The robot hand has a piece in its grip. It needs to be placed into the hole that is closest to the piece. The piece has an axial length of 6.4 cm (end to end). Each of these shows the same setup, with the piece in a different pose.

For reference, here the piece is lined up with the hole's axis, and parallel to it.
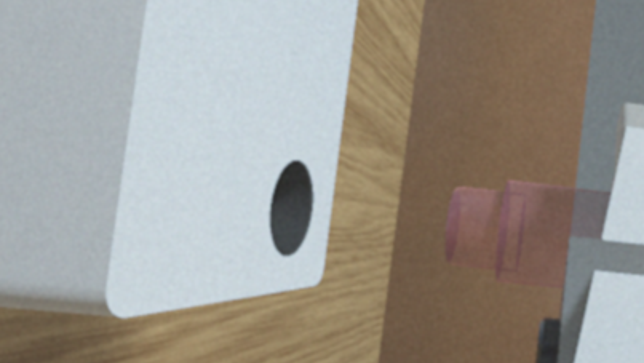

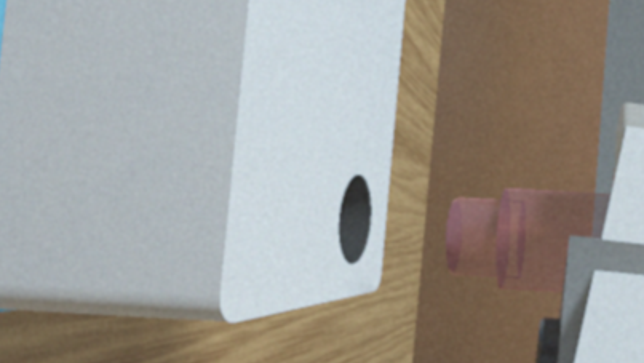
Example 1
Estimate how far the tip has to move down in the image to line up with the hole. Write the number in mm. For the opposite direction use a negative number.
-1.6
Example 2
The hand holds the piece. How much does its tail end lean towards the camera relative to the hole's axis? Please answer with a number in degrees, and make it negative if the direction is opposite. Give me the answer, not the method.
1
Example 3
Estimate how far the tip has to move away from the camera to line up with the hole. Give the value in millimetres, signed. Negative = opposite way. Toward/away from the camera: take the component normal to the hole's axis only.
4.5

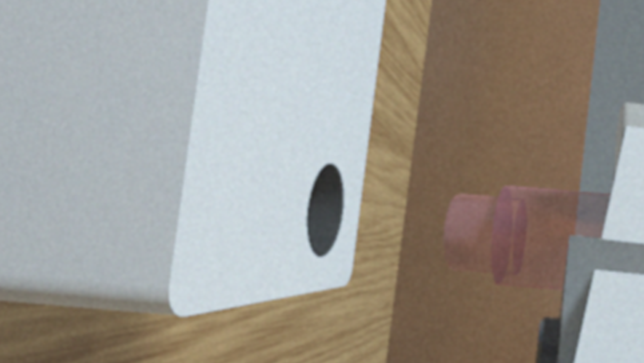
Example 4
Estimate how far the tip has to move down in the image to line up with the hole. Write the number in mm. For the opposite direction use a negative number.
-1.3
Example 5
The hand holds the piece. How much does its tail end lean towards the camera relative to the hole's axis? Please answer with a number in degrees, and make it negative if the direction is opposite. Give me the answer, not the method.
6
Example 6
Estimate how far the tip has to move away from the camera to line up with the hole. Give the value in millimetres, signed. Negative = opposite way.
-1.5

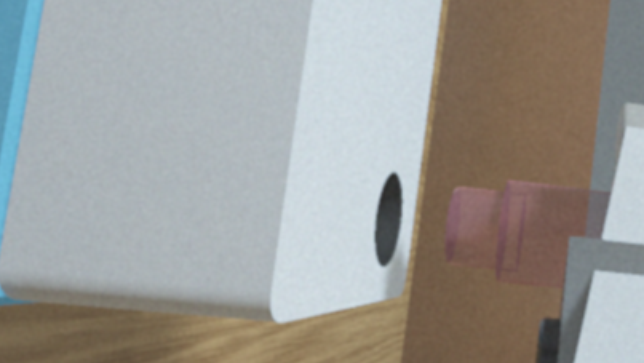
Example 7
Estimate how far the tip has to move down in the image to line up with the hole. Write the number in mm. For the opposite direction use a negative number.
0.1
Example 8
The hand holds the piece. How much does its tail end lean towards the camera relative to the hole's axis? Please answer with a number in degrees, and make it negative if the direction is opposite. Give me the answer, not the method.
0
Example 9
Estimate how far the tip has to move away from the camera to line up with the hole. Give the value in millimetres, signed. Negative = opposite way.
-0.1

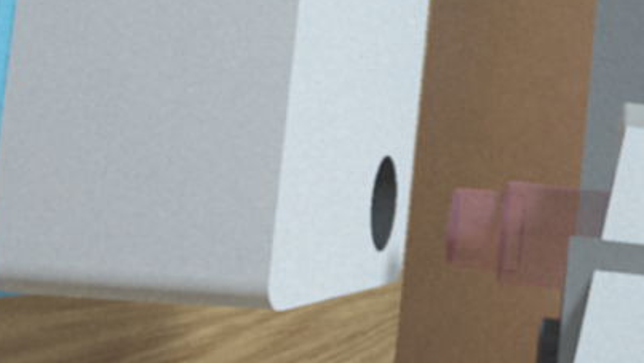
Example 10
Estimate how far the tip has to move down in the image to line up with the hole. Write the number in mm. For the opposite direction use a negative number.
-2.8
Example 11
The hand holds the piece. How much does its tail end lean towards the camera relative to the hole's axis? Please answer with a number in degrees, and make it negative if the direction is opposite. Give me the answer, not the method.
0
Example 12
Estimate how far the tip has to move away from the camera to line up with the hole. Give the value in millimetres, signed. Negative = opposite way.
-1.0

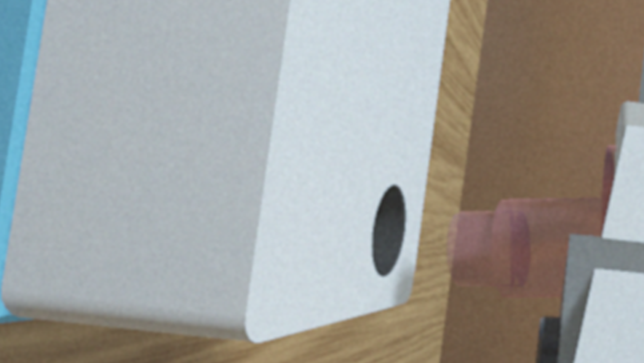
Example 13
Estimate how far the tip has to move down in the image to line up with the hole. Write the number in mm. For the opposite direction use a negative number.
-1.8
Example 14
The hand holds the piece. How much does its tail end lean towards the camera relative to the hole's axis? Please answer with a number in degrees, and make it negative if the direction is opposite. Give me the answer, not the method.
6
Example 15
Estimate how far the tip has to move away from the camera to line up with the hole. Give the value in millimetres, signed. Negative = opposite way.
-4.0

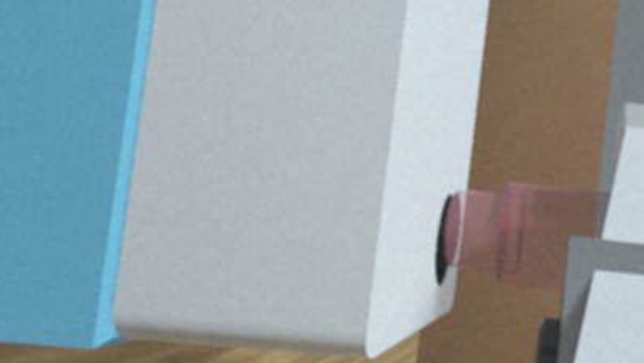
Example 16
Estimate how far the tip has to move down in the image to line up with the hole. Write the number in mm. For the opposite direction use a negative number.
2.0
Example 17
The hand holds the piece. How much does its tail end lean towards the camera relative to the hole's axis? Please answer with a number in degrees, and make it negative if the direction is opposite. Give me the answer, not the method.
2
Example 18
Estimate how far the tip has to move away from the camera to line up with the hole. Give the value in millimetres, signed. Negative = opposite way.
1.3
